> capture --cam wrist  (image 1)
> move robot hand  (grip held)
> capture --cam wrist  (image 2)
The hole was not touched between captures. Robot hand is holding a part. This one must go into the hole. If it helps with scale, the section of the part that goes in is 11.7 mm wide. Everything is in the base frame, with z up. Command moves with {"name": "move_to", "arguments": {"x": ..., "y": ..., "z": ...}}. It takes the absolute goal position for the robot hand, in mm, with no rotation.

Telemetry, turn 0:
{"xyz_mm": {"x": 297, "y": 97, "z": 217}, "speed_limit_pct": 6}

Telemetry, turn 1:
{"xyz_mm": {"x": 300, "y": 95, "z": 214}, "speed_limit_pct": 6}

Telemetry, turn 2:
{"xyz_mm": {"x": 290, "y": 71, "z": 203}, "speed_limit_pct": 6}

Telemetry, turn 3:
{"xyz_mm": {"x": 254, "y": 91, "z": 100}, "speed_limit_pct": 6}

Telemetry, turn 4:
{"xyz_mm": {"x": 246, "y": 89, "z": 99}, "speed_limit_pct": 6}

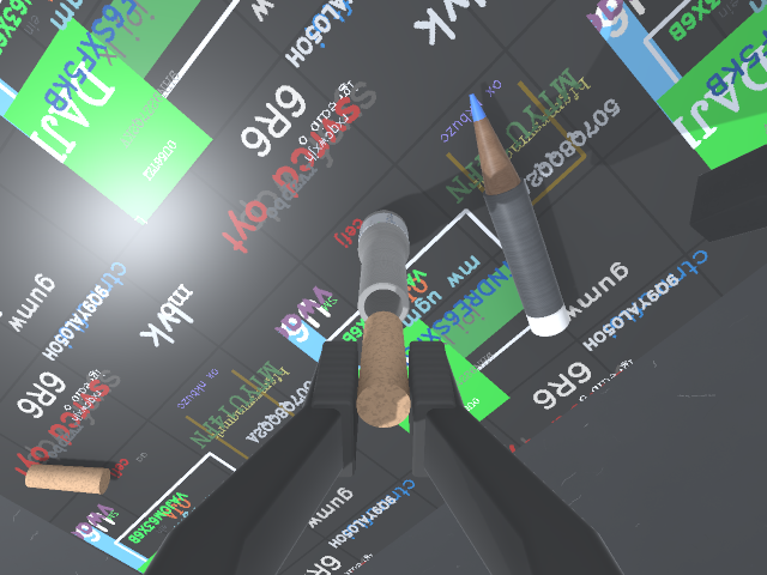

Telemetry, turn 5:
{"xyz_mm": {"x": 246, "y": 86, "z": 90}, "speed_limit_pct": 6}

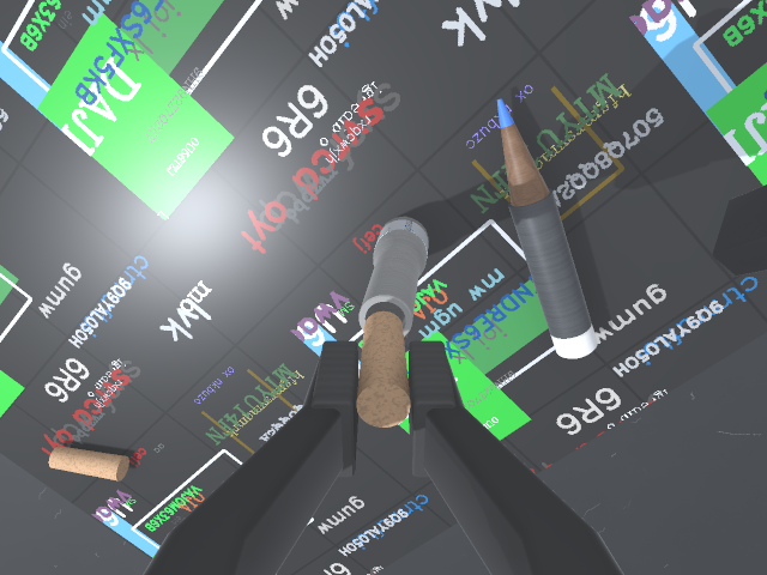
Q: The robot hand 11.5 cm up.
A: {"name": "move_to", "arguments": {"x": 246, "y": 86, "z": 205}}
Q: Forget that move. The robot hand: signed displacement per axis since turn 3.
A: {"x": -8, "y": -5, "z": -10}
